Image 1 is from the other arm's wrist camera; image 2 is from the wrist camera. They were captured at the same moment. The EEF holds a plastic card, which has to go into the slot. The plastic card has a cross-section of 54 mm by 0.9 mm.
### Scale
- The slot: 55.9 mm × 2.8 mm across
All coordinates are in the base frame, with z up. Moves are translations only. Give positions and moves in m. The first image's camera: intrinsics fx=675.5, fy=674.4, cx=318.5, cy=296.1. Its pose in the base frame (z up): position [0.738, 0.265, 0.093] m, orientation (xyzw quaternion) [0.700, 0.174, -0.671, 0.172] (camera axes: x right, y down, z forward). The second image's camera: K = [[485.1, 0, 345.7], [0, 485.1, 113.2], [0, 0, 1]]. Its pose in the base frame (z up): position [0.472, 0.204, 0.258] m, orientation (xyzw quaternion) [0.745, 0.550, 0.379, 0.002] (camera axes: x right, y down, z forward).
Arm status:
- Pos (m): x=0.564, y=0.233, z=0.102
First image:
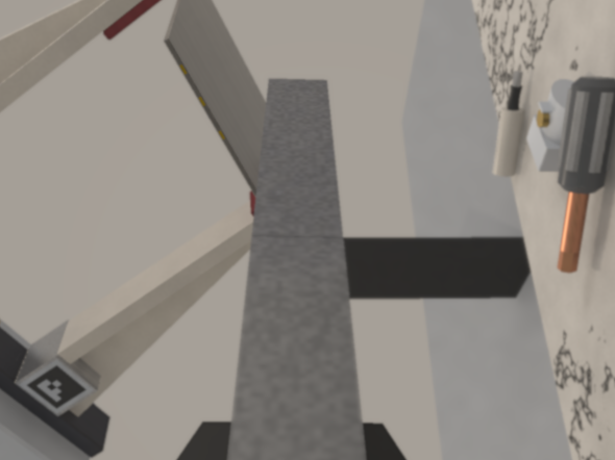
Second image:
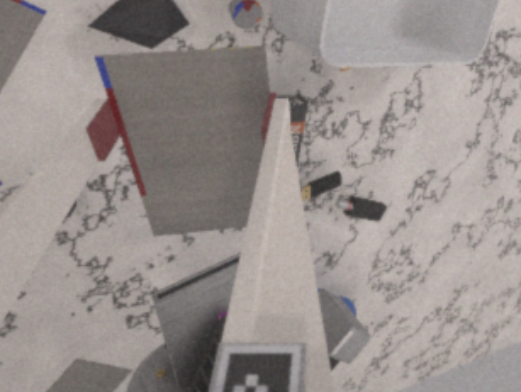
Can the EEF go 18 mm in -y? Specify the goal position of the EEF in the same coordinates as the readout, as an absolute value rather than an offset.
x=0.564, y=0.215, z=0.102
